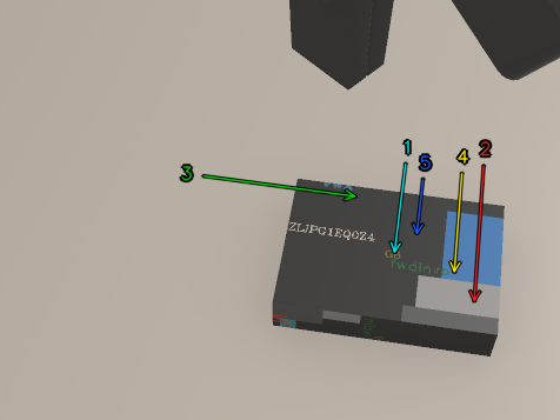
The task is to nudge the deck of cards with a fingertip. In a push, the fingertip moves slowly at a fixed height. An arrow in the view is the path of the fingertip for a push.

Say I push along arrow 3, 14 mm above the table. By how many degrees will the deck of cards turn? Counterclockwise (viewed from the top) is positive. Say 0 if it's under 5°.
-25
